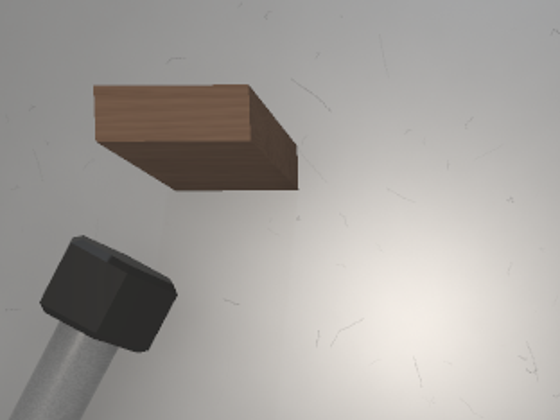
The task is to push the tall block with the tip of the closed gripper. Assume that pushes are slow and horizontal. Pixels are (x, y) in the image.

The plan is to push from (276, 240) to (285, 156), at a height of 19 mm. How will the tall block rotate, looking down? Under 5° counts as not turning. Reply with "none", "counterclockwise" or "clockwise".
counterclockwise
